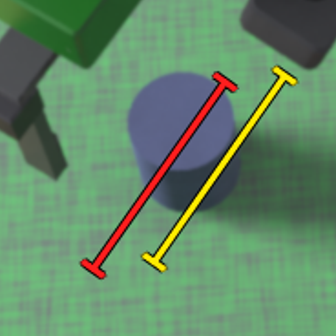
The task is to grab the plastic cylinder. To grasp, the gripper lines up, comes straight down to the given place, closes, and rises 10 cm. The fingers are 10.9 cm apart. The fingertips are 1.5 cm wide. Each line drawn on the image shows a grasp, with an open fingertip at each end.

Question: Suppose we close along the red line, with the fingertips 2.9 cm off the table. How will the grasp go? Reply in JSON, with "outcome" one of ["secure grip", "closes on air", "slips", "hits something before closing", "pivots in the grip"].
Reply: {"outcome": "secure grip"}
